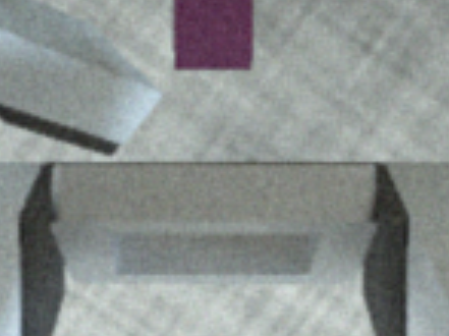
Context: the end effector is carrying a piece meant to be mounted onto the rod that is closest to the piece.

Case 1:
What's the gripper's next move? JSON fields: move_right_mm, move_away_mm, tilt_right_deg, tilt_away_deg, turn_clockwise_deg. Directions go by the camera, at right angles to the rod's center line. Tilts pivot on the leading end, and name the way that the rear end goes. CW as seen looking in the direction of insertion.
{"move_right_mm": 0.0, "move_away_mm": -5.4, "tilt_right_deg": 0, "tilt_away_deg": 0, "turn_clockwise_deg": 0}
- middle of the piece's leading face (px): (213, 199)
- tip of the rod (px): (213, 58)
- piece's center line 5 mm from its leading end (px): (213, 253)
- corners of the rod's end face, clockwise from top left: (172, 45), (253, 45), (252, 70), (174, 70)
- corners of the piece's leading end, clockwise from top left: (50, 161), (377, 161), (352, 232), (74, 232)
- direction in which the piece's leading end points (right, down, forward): [0.00, -0.95, 0.32]
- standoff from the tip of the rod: 11.8 mm
